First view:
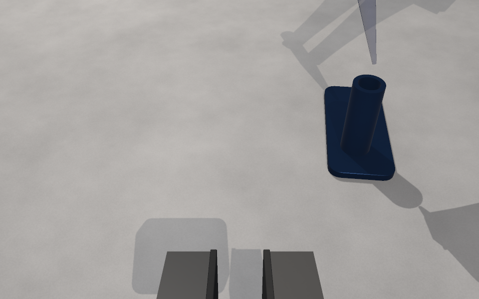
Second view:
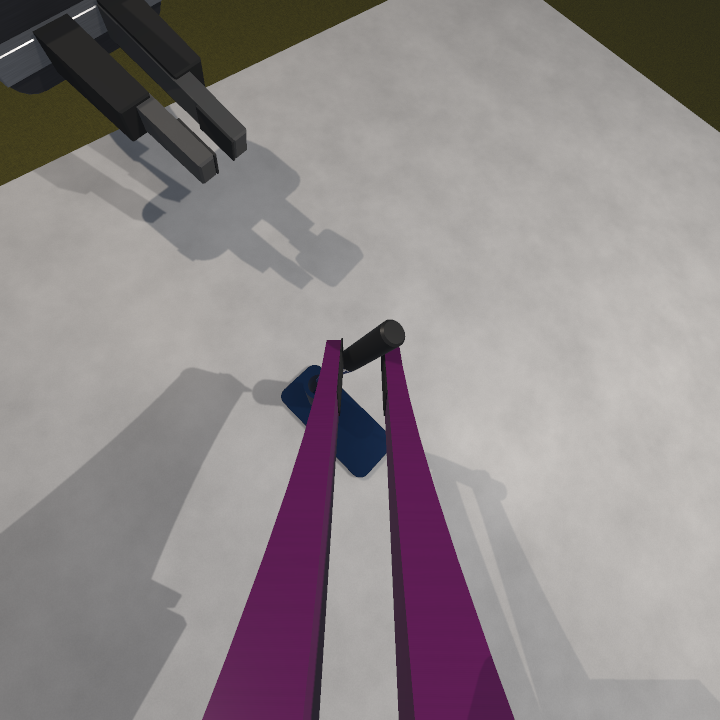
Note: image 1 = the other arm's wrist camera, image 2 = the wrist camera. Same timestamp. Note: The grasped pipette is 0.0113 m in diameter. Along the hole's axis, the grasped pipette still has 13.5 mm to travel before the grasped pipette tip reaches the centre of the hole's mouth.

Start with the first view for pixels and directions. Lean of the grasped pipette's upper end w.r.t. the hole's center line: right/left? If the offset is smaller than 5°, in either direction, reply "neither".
Left
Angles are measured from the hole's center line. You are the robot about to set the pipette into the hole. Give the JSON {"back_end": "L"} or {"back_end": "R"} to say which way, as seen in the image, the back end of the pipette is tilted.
{"back_end": "L"}
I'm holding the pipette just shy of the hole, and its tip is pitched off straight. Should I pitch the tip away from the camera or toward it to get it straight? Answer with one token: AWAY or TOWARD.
AWAY
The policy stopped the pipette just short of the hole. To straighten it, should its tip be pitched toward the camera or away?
Its tip should be pitched away from the camera.
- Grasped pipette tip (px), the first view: x=374, y=63
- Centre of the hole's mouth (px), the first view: x=369, y=83
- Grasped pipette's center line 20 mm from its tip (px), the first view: x=370, y=29
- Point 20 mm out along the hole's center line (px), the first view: x=376, y=54
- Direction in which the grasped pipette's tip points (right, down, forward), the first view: [0.24, 0.87, 0.43]
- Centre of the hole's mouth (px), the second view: x=318, y=384
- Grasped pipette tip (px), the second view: x=317, y=380
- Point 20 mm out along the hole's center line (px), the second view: x=317, y=377
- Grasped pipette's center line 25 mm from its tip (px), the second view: x=332, y=371
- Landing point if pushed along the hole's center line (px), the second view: x=318, y=385
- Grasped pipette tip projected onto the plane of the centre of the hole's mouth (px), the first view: x=369, y=83
